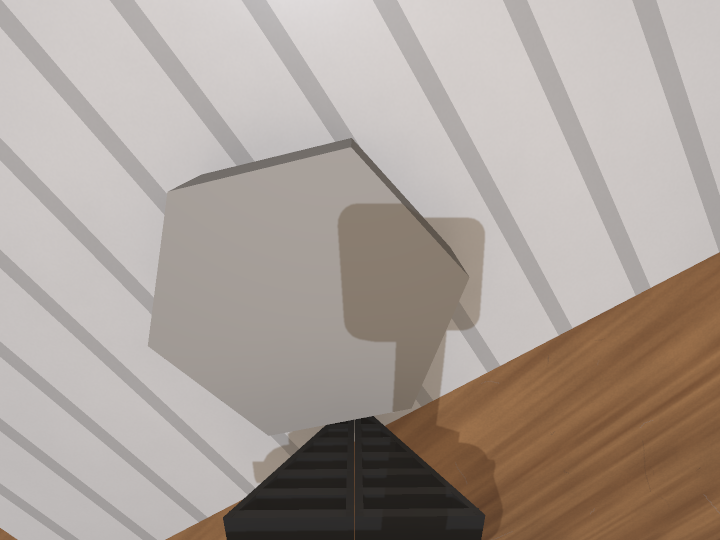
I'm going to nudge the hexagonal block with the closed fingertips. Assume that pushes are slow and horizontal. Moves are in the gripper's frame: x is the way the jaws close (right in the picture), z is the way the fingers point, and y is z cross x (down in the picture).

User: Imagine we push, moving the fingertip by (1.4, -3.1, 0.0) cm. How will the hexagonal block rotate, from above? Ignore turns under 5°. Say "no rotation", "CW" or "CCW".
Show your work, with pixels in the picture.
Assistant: The push goes from (354, 427) to (398, 348).
In the picture, it goes mostly up.
The center of mass is at (308, 293). Projected to the push's height, it's at (310, 283).
The push's line passes right of the center of mass.
Pushing up, right of the center of mass, turns it counterclockwise.
Answer: CCW
